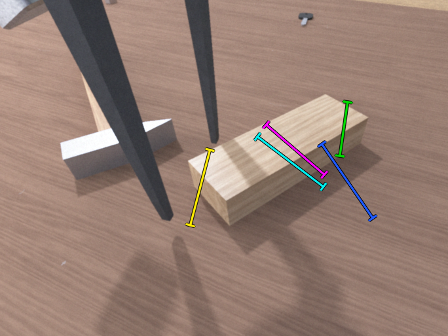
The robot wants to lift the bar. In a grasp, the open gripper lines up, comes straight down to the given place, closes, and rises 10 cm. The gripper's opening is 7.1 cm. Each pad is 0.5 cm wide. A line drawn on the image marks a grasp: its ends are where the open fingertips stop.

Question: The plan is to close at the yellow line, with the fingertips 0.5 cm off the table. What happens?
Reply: It slips out as the fingers close.
